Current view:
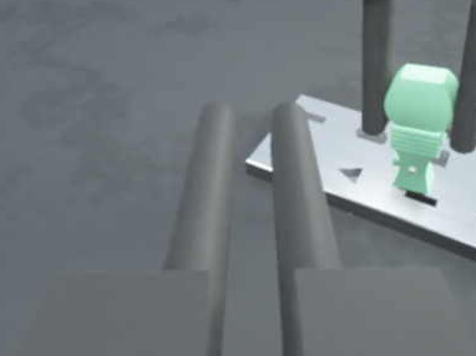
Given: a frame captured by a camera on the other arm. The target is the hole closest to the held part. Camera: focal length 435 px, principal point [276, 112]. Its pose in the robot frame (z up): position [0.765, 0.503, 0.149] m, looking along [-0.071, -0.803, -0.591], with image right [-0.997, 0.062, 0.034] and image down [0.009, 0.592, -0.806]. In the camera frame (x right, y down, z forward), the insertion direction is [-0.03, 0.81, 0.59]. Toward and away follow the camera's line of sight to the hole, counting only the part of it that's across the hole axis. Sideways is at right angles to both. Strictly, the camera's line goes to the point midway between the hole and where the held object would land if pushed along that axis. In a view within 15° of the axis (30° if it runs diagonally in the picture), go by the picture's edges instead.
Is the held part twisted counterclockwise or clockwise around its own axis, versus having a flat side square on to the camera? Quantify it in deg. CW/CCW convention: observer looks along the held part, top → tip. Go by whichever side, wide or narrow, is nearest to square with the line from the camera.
Clockwise, 8.3°
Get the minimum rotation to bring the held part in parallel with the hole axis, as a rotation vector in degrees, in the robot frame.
[-2, -8, 0]
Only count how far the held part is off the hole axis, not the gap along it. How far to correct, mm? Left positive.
-4 mm
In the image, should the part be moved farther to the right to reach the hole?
Yes
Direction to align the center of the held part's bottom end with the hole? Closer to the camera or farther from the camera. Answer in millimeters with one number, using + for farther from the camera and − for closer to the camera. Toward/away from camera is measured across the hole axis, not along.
-2
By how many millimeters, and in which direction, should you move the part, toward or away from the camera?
2 mm toward the camera
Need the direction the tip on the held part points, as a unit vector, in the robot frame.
[-0.14, 0.03, -0.99]
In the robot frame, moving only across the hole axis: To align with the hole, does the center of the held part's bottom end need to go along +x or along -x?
-x
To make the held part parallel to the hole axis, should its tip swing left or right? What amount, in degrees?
Left, 7.7°
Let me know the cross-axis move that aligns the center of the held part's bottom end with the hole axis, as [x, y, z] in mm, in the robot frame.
[-2.8, 4.1, 0.0]
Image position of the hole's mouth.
[420, 198]
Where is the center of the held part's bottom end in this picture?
[412, 189]
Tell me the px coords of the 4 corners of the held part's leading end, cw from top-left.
[400, 183], [426, 190], [424, 194], [398, 188]
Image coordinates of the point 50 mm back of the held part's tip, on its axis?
[422, 94]
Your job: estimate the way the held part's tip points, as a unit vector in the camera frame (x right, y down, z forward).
[0.10, 0.82, 0.57]
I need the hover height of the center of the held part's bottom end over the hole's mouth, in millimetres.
1 mm
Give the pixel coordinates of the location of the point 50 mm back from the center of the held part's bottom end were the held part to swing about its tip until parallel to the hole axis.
[441, 95]
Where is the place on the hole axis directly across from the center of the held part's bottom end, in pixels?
[421, 196]
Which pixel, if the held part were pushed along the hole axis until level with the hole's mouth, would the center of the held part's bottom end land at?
[411, 191]
